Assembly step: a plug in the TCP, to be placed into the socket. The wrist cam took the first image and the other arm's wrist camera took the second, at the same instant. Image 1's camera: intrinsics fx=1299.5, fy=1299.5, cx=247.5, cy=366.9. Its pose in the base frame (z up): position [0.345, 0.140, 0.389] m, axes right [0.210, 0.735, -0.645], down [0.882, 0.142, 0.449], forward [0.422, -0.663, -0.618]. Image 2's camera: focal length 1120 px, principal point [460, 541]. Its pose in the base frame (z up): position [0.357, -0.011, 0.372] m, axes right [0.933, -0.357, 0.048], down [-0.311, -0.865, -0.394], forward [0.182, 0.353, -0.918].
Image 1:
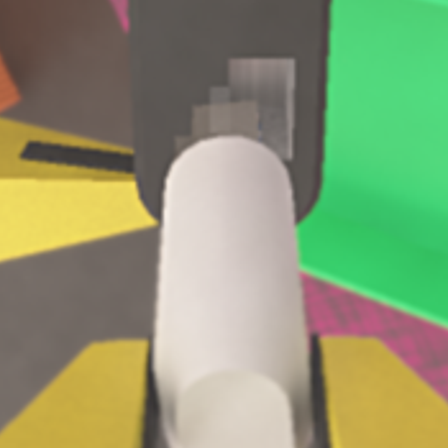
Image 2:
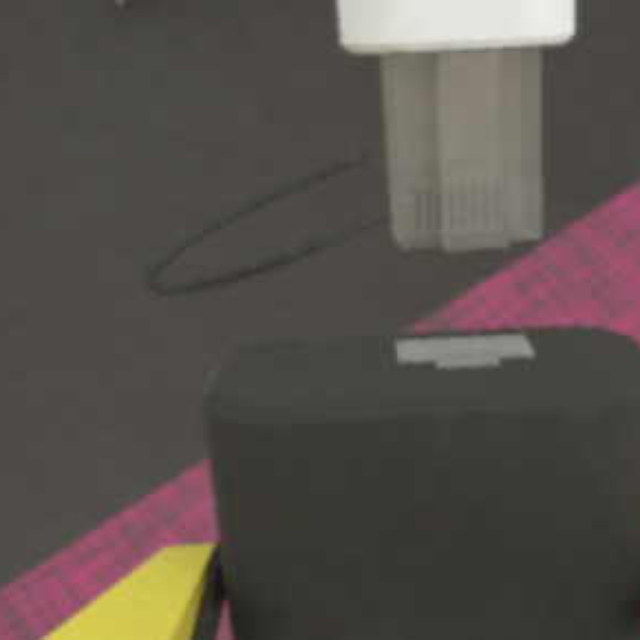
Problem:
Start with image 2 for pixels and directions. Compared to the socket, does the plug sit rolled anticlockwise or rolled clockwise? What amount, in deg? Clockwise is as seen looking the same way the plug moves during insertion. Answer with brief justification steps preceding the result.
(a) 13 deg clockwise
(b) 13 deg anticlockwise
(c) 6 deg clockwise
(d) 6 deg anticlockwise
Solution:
Across its tip, its midline runs from [397, 245] to [532, 234]
Matched to the socket, that would run from [397, 243] to [533, 235]
So it's rolled about 6° anticlockwise
Answer: d
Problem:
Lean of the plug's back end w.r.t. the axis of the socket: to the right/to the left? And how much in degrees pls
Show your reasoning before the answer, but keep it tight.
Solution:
Tip at [465, 239]
10 mm back along its center line: [460, 114]
If it were straight, that would be at [462, 113]
The difference has a component of 1.9 px to the left
At about 12.36 px/mm, that's 1.9 / 12.36 = 0.2 mm
Its back end leans asin(0.2 / 10) = 1° that way, so its tip points to the right
Answer: left, 1 deg
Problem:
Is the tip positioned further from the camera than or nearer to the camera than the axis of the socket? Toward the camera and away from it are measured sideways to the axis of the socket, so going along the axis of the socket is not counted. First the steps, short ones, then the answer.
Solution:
Image 2: tip at [465, 239], socket at [463, 348]
Image 1: tip at [230, 153], socket at [261, 110]
Let g be the gap along the axis, d the offset away from image 2's camera, and s the offset to the right in image 2
s ≈ 0.4 mm
In image 2 it looks 9.0 mm out along the axis: 0.96 g + 0.27 d = 9.0
In image 1 it looks -3.5 mm across the axis (right is positive): 0.99 d - 0.16 s = -3.5
Solving: g = 10.4 mm, d = -3.5 mm
Answer: nearer
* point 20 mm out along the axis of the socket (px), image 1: [266, 195]
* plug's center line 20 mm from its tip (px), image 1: [232, 247]
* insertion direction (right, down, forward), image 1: [-0.02, -0.58, 0.81]
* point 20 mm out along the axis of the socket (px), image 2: [457, 115]
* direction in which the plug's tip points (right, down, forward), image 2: [0.04, 0.90, 0.43]
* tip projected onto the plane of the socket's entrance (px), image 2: [468, 359]
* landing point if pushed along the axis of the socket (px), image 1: [229, 111]
